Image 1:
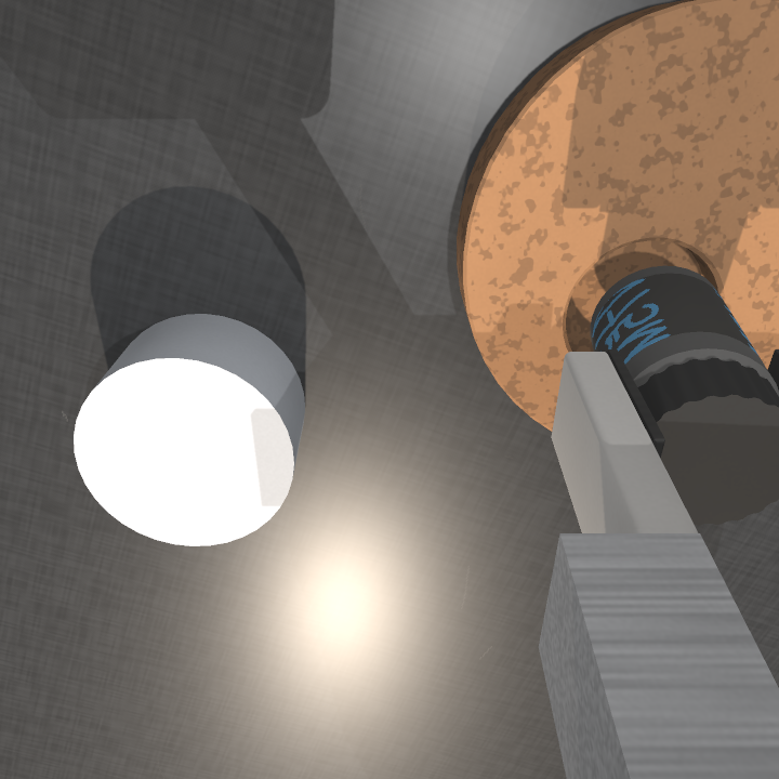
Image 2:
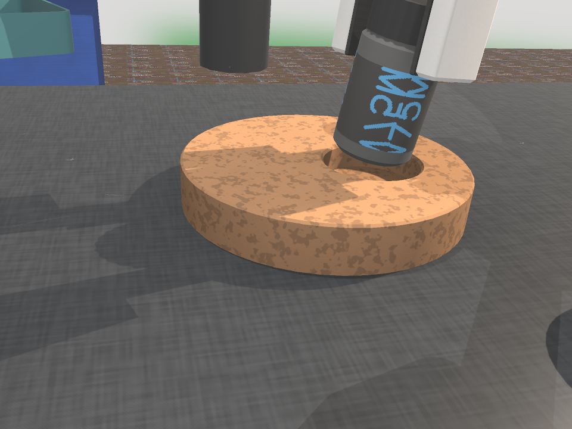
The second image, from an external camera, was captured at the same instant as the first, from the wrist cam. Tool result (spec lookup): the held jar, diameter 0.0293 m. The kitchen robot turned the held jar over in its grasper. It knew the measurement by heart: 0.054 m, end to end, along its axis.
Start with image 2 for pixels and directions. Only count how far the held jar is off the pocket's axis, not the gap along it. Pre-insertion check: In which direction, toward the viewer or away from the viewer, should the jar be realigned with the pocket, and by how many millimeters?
Toward the viewer, 1.1 mm
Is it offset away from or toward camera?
Away
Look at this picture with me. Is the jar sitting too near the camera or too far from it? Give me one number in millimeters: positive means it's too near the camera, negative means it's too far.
-1.1 mm
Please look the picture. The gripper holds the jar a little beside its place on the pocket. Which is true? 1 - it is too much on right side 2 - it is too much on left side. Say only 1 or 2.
2
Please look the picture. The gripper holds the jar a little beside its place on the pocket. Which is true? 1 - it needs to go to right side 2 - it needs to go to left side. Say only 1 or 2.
1
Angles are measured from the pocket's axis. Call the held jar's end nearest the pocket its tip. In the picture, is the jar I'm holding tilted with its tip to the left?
Yes
